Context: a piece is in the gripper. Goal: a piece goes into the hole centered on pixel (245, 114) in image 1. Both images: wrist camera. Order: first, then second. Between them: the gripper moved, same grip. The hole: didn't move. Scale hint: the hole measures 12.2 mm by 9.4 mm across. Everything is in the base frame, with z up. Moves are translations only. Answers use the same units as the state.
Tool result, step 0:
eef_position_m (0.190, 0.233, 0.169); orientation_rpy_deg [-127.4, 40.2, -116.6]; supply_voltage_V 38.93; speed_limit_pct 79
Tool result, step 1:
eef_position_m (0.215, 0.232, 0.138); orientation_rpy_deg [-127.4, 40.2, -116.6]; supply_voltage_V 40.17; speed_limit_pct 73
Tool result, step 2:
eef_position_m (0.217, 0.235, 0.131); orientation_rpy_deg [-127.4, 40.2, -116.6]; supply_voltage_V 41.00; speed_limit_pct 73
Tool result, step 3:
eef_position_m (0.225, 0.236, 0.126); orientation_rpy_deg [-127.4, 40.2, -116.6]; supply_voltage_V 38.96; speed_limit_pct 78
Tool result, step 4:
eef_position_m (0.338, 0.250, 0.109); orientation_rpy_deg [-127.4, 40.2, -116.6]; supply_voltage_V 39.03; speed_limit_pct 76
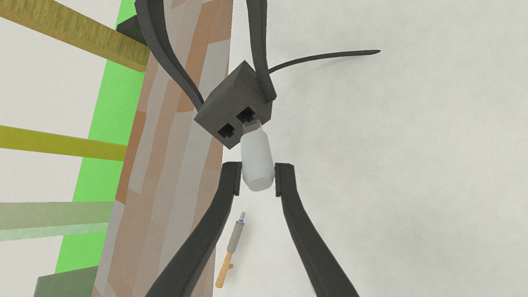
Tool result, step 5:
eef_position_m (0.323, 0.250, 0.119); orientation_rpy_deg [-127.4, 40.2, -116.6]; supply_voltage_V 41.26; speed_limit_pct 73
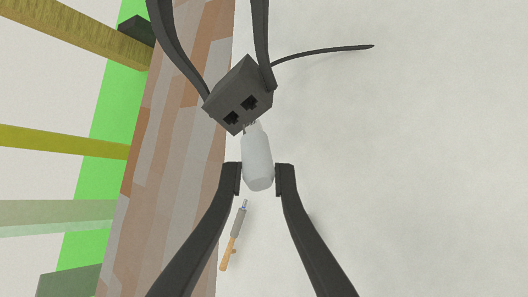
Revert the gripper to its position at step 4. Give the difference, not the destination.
(0.015, 0.000, -0.010)

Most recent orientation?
[-127.4, 40.2, -116.6]
